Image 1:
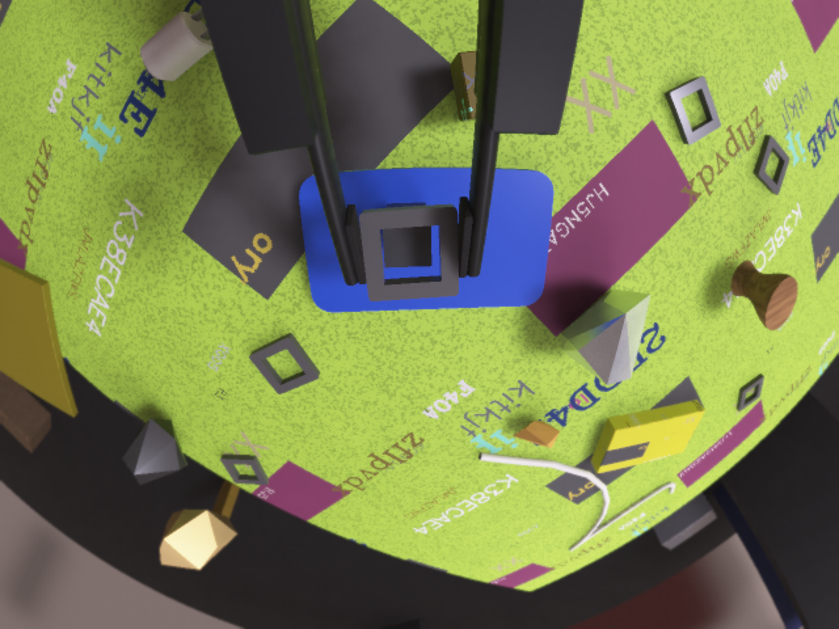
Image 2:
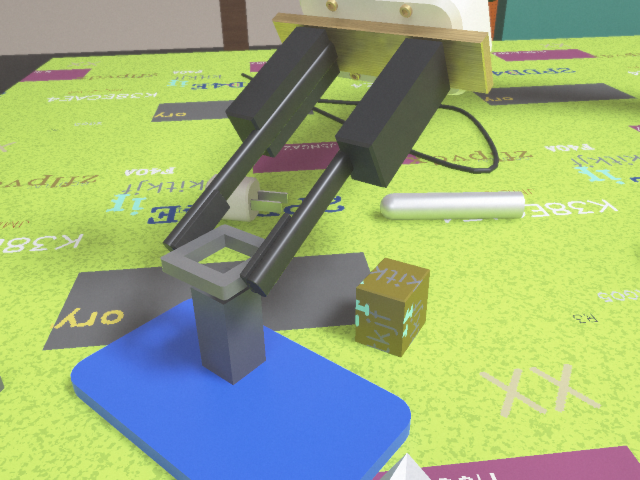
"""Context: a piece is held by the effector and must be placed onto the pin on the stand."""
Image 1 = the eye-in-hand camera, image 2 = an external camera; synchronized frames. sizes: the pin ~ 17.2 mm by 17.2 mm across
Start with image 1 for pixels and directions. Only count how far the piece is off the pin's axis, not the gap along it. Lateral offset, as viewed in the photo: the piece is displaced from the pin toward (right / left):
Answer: Right
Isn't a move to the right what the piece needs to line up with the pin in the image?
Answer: No
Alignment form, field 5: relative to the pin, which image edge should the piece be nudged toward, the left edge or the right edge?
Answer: Left edge
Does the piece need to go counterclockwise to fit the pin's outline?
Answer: No
